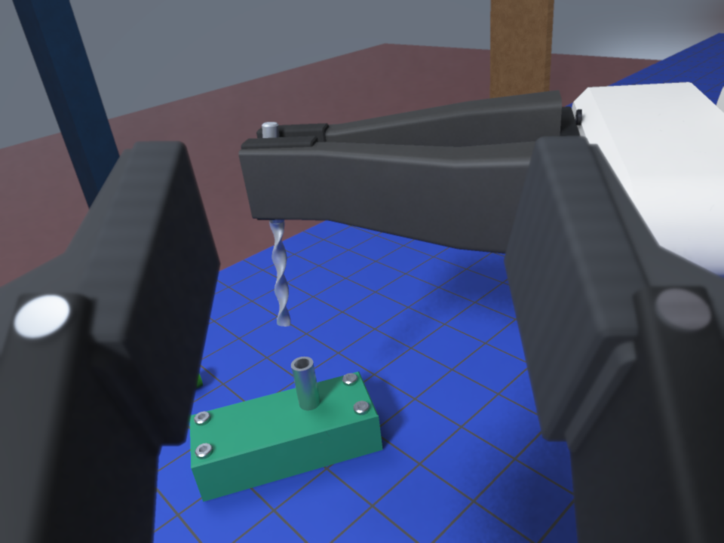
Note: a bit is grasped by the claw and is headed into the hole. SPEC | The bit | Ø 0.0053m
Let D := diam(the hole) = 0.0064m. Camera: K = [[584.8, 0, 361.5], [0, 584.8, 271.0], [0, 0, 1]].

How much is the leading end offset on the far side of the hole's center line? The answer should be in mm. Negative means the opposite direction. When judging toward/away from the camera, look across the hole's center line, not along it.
-3.0
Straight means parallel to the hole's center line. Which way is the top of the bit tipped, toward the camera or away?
away
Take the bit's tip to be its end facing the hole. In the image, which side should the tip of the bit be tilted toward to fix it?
Right
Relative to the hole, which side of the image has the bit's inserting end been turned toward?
Left
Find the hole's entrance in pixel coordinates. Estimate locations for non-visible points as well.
[302, 363]
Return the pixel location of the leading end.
[283, 324]
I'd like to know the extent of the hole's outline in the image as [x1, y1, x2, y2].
[294, 358, 309, 368]
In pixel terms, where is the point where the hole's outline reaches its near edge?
[303, 368]
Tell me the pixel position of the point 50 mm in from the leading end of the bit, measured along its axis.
[275, 198]
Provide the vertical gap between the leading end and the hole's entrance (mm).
22.2 mm
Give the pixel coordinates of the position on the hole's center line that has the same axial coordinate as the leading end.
[293, 318]
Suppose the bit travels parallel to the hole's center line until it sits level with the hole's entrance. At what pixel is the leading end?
[293, 370]
